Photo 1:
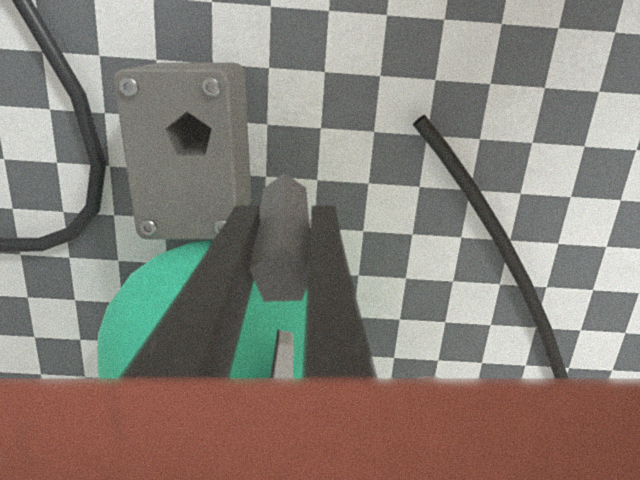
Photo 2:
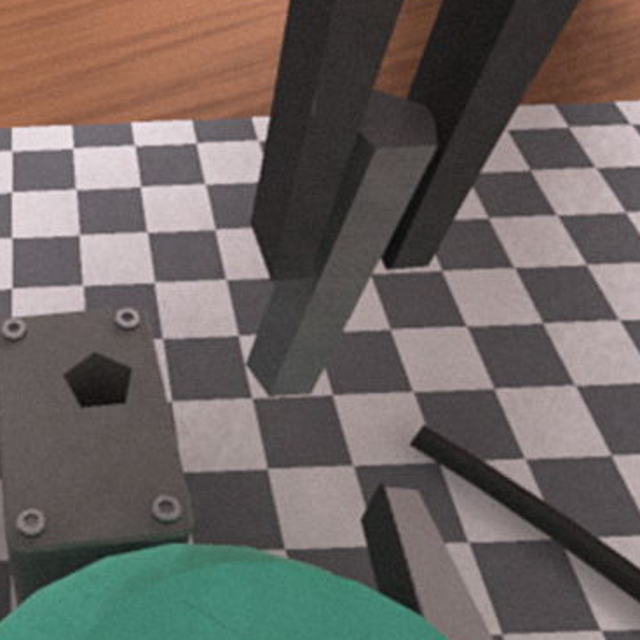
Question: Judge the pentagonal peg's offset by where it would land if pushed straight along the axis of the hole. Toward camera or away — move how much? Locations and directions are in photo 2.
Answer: 3.1 mm away from the camera.

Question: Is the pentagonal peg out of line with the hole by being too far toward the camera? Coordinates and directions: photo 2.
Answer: Yes

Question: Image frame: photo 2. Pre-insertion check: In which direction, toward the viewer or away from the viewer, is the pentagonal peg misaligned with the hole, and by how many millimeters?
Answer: Toward the viewer, 3.1 mm

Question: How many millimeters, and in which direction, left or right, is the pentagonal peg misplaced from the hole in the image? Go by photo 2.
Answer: 37.0 mm, right

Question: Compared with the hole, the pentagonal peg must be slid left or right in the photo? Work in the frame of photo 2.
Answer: Left

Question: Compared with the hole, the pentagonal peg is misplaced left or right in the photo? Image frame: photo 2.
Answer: Right

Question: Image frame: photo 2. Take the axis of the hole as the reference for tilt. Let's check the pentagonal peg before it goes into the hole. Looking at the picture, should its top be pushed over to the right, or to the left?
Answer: Left

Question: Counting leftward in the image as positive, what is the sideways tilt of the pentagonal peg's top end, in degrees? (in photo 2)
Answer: -3°

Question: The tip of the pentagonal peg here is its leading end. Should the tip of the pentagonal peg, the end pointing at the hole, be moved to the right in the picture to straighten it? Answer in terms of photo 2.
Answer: Yes
